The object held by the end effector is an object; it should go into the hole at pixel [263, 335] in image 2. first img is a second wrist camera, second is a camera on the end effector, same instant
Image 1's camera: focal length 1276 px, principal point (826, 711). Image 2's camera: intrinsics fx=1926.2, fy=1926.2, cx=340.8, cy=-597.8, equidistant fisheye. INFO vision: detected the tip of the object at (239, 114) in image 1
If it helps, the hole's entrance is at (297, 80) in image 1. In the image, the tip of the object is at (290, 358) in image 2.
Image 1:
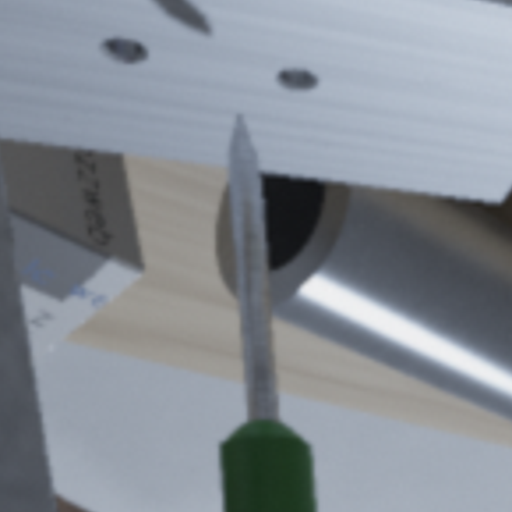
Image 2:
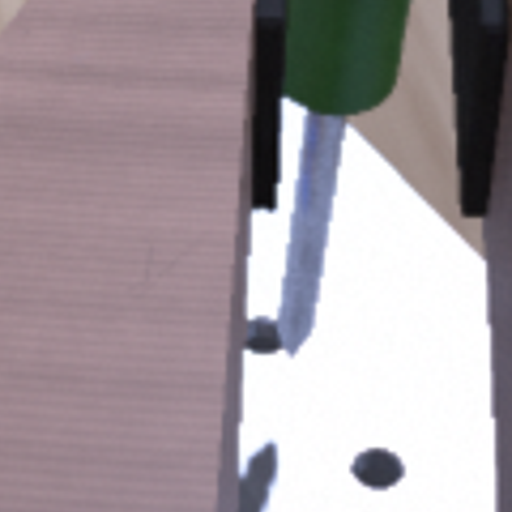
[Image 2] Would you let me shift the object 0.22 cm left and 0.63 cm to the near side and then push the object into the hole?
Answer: No. That move goes the wrong way. Swing the object's rear end 2° left, pivoting on its tip. Shift the object 0.22 cm left and 0.63 cm to the far side. Then slide it straight in.

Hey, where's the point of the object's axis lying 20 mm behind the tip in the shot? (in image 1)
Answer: (255, 320)

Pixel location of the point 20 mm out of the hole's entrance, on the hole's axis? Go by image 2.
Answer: (273, 169)

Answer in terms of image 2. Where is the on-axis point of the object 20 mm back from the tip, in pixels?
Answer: (315, 190)

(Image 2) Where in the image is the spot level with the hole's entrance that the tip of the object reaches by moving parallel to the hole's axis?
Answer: (287, 401)

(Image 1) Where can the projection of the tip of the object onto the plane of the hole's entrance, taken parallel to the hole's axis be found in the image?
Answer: (231, 56)

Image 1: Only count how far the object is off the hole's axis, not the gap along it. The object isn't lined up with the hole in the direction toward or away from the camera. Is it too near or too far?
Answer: Too near
